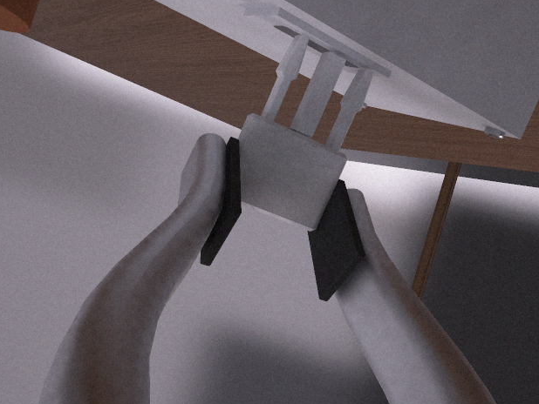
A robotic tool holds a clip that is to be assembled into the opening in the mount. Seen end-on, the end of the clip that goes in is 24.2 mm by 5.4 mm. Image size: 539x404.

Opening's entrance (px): (317, 47)
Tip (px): (335, 54)
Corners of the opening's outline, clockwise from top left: (271, 25), (284, 25), (361, 68), (345, 66)
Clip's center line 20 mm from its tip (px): (302, 127)
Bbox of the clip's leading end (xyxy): [294, 34, 374, 73]
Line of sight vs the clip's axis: 80 deg
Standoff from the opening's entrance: 1 mm
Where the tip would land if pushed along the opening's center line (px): (335, 52)
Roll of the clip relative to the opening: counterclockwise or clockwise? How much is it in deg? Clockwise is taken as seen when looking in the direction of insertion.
14 deg counterclockwise
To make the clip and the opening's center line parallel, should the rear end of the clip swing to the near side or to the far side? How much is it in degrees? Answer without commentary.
0 deg
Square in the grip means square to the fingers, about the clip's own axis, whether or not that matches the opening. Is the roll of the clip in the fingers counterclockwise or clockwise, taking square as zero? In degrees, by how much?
0 deg
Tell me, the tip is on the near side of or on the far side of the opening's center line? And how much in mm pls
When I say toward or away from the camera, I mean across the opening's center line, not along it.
3 mm to the near side
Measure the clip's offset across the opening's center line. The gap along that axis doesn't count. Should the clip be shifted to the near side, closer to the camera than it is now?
No
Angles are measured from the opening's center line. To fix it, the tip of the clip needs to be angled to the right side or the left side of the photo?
It needs to be angled to the left side.
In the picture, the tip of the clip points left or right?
right
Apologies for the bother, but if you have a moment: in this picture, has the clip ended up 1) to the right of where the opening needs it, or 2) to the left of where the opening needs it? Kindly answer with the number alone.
1
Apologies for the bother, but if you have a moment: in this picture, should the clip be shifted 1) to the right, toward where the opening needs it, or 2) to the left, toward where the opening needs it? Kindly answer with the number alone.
2
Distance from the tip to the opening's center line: 6 mm
